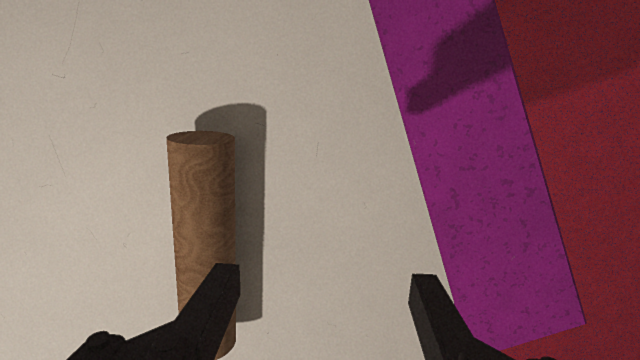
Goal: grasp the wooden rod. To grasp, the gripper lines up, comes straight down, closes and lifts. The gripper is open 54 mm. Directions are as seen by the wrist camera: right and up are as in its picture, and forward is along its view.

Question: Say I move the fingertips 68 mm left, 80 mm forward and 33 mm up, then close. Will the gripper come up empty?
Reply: No.
